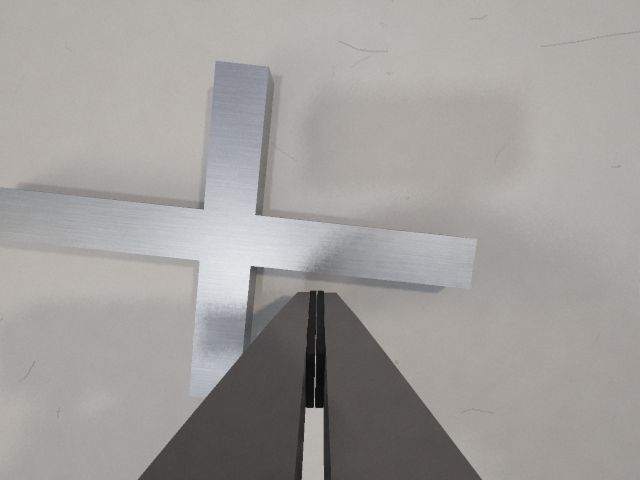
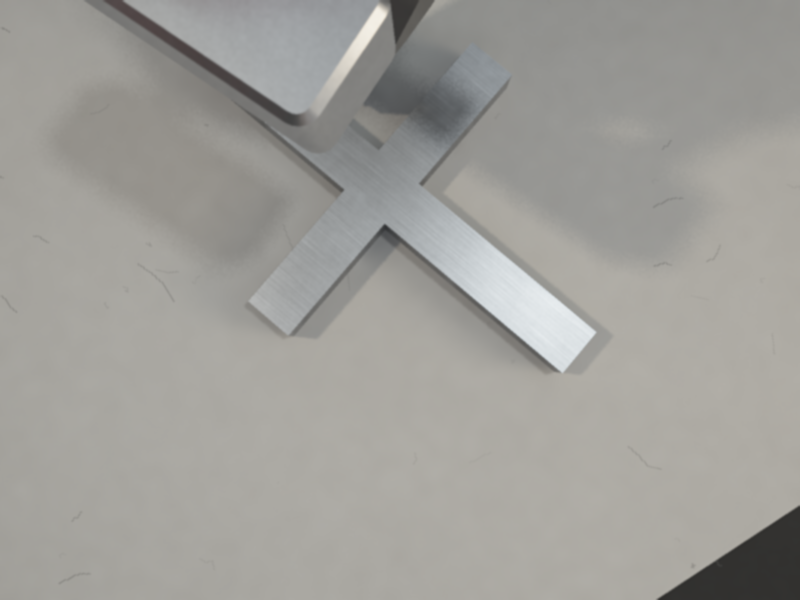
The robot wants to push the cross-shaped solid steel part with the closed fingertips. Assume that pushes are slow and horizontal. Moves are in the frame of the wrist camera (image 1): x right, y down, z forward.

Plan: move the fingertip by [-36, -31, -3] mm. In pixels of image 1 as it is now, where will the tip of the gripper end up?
[208, 219]

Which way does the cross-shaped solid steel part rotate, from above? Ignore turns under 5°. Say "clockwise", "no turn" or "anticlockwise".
no turn

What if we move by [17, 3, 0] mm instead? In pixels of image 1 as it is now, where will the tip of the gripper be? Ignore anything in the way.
[365, 320]
